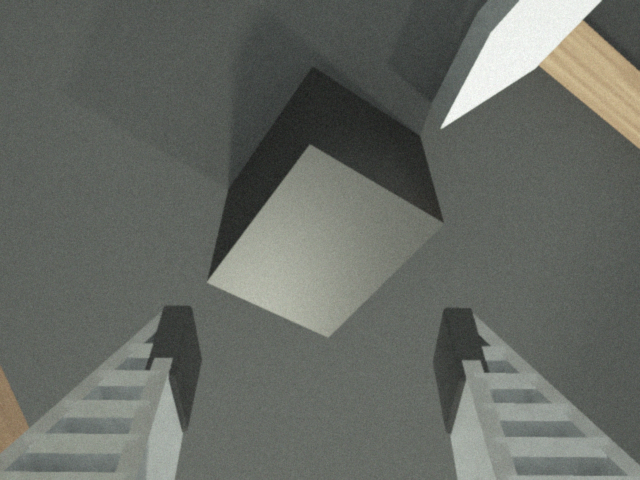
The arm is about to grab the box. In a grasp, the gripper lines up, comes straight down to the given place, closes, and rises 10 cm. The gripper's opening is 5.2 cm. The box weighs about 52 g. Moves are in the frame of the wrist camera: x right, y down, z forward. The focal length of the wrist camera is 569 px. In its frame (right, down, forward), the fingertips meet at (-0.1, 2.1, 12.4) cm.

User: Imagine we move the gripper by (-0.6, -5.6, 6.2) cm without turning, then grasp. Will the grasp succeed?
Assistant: No.
